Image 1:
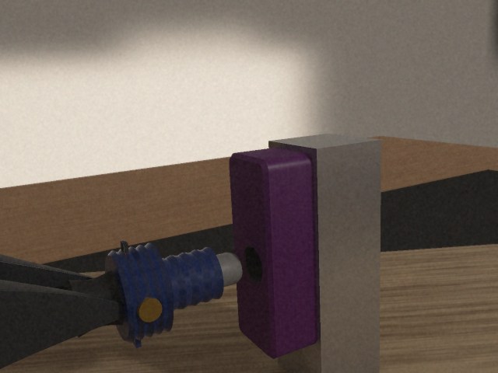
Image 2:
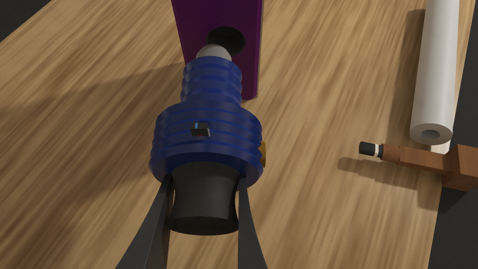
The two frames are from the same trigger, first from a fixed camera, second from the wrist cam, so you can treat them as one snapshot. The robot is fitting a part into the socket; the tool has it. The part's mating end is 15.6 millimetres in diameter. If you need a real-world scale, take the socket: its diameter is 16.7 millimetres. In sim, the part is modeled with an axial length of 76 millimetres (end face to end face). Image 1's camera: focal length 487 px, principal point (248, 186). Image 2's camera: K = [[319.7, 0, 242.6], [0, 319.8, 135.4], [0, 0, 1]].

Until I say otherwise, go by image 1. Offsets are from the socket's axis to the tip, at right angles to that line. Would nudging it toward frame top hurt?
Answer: Yes
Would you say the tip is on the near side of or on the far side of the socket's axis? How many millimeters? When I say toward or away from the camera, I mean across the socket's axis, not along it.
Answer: far side, 5.1 mm
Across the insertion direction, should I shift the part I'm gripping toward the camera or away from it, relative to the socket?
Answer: I should shift it toward the camera.
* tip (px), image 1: (236, 266)
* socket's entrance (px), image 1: (252, 264)
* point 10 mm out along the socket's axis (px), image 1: (234, 269)
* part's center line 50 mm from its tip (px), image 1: (134, 292)
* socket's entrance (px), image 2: (225, 42)
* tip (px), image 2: (214, 54)
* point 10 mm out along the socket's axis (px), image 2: (225, 58)
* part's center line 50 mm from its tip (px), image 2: (207, 155)
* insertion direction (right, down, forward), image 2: [0.00, -0.86, 0.51]
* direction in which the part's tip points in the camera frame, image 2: [0.00, -0.86, 0.51]
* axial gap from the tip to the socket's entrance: 6.4 mm
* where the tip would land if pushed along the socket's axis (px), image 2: (214, 44)
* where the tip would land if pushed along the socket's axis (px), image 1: (247, 263)
